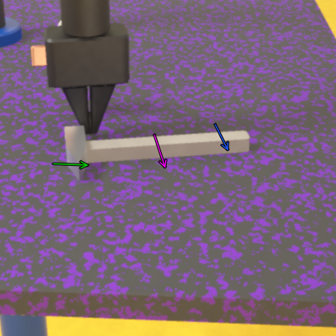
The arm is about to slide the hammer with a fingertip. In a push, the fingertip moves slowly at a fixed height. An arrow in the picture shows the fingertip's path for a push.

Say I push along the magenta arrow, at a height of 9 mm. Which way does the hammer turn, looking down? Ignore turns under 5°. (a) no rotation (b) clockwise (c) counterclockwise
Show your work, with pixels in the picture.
The push goes from [154, 134] to [164, 166].
In the picture, it goes mostly down.
The center of mass is at [87, 148].
The push's line passes right of the center of mass.
Pushing down, right of the center of mass, turns it clockwise.
Answer: b
